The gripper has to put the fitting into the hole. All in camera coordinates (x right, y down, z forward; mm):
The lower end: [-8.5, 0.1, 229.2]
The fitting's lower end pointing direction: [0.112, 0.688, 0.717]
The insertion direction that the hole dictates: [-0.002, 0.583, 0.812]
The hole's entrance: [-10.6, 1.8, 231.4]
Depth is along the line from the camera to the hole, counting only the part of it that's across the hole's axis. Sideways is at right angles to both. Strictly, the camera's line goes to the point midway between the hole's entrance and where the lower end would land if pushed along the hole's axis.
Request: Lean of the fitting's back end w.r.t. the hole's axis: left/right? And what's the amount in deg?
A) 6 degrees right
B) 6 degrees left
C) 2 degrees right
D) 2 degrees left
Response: B
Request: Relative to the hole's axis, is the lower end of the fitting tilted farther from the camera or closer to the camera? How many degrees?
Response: closer, 9 degrees
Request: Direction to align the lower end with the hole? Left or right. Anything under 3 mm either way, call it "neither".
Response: neither
